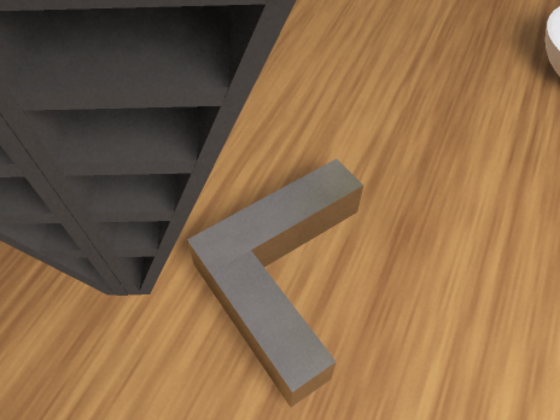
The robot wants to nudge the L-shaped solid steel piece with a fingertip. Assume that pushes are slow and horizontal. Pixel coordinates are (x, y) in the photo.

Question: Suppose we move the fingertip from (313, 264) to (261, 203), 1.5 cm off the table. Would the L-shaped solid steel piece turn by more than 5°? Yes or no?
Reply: Yes
